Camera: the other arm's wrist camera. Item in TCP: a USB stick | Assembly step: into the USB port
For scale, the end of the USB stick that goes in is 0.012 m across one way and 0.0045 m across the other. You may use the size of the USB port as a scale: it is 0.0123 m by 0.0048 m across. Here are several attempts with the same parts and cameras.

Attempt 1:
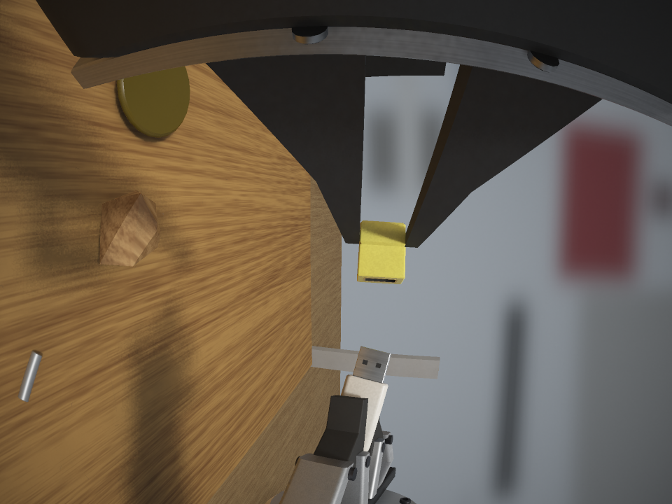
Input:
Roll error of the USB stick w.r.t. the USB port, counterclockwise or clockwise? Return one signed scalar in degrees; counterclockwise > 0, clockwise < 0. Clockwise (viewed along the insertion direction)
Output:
9
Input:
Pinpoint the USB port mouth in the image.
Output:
(380, 280)
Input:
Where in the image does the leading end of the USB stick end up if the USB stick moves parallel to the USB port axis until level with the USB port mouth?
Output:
(380, 280)
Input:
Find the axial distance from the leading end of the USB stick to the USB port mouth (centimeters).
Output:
2.83

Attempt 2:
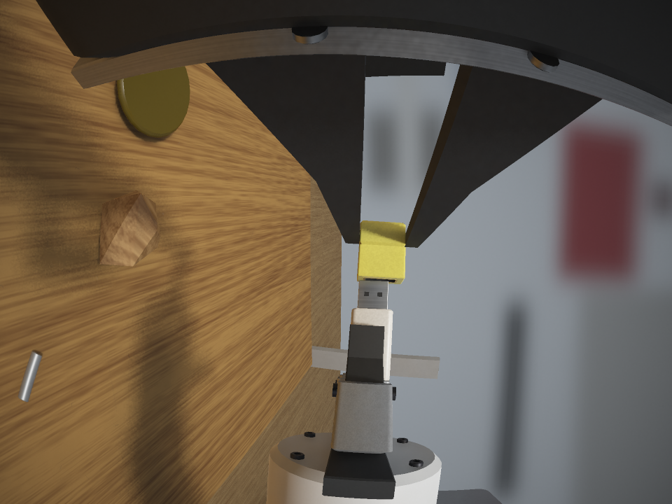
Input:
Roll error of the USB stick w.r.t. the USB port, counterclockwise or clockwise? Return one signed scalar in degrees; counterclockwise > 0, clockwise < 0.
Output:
5
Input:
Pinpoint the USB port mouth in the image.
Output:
(380, 280)
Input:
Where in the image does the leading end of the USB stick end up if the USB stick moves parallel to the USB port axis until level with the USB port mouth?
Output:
(374, 280)
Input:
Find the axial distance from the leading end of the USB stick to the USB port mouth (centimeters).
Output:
0.05

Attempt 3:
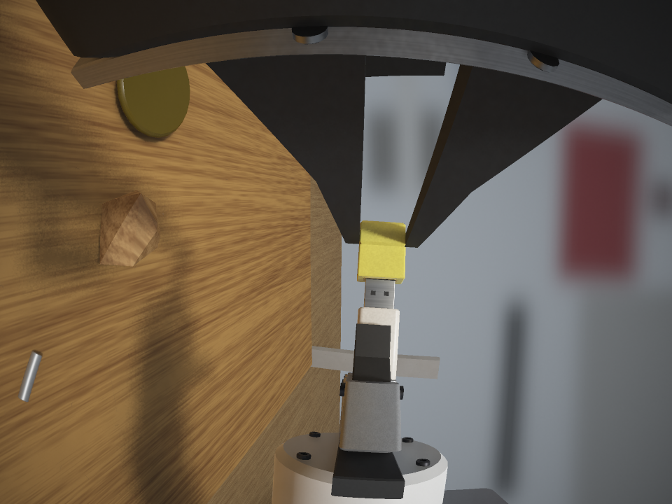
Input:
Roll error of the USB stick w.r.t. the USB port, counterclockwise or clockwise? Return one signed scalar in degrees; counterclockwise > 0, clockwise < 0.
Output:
0
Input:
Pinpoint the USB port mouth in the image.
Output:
(380, 280)
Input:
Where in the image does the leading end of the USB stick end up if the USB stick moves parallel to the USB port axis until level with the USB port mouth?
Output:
(380, 280)
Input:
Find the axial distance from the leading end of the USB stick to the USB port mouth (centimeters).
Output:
0.01

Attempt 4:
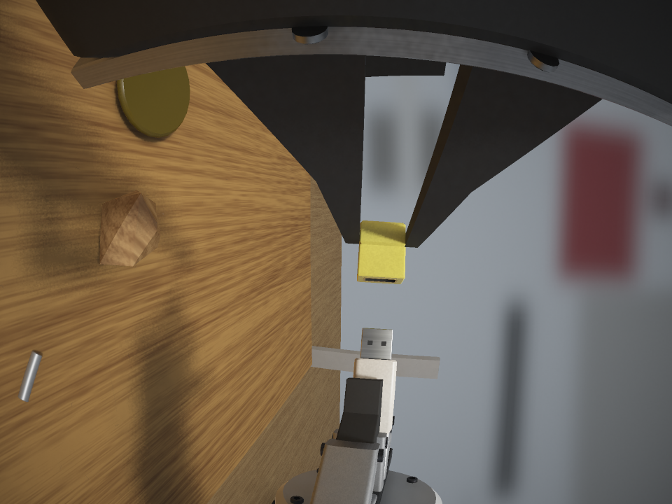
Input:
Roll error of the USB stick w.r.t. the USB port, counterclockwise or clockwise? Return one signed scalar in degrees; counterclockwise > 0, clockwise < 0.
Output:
0
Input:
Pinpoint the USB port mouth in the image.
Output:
(380, 280)
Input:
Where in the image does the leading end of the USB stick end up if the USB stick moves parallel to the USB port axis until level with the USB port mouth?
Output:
(380, 280)
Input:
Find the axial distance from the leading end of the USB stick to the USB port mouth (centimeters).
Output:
1.99

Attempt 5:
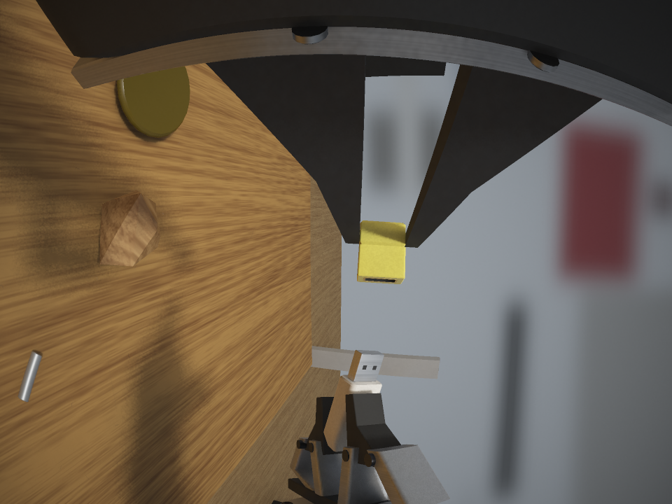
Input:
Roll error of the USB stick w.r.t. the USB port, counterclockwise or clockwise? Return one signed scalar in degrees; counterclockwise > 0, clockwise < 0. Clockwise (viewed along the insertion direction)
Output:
-39
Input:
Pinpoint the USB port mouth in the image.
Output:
(380, 280)
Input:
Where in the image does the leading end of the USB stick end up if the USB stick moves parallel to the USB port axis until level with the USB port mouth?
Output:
(374, 280)
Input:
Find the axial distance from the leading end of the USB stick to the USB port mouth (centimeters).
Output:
2.92

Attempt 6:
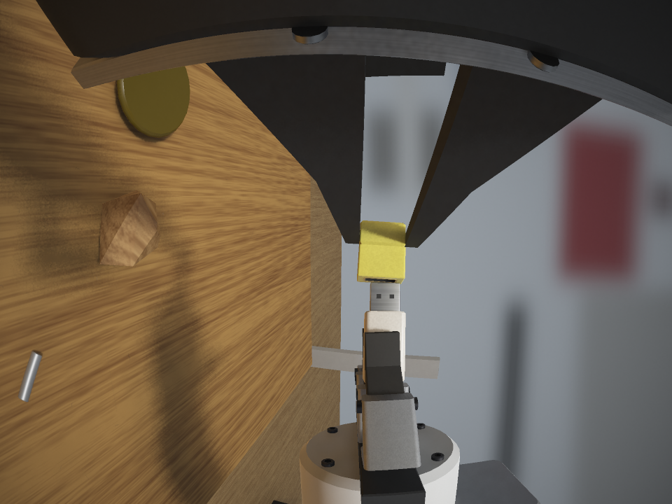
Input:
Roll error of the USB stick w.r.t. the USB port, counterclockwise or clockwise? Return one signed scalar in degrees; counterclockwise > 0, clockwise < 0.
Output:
-1
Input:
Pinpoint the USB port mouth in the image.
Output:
(380, 280)
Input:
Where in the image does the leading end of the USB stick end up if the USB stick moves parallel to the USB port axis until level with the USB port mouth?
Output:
(384, 281)
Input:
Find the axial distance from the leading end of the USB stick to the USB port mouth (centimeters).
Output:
0.08

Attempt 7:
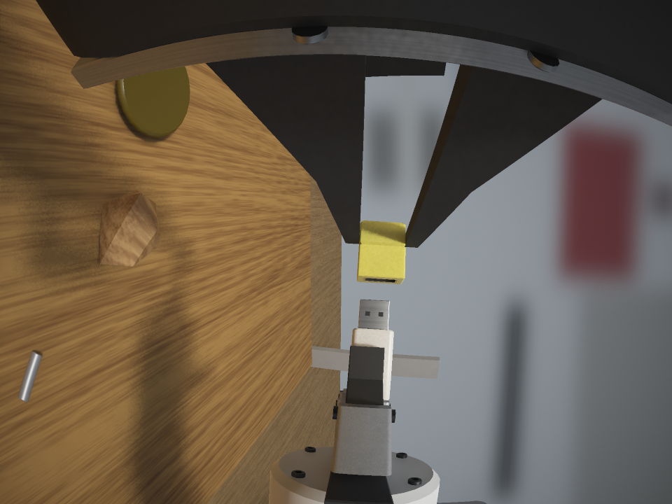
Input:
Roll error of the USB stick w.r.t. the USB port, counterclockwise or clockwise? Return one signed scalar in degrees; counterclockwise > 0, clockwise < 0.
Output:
0
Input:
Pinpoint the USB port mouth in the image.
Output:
(380, 280)
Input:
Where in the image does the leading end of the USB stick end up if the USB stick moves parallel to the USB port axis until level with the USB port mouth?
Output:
(375, 281)
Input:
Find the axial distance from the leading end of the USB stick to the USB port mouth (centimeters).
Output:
0.83

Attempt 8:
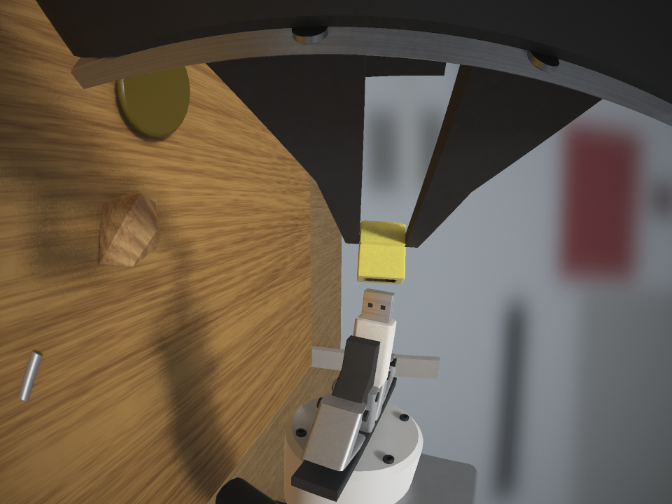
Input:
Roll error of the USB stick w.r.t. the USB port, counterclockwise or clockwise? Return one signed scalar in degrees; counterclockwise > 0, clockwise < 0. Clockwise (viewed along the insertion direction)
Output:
16
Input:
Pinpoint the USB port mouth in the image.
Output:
(380, 280)
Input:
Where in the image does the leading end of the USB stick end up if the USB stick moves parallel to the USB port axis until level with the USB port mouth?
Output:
(380, 280)
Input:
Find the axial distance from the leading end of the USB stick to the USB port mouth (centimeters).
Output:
0.47
